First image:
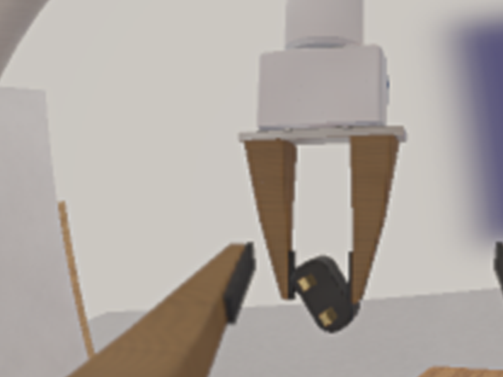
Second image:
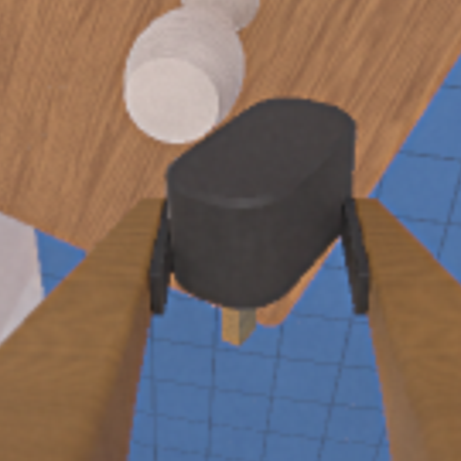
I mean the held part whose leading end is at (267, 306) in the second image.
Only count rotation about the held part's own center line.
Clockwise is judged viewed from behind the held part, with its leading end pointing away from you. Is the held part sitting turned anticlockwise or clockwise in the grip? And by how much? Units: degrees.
31° clockwise
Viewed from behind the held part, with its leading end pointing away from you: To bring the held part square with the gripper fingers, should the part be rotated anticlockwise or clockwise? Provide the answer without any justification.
anticlockwise
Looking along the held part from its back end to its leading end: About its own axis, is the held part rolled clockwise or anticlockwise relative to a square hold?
clockwise
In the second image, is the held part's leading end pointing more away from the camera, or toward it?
away
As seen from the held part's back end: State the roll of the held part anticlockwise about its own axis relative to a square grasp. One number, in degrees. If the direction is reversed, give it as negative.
-31
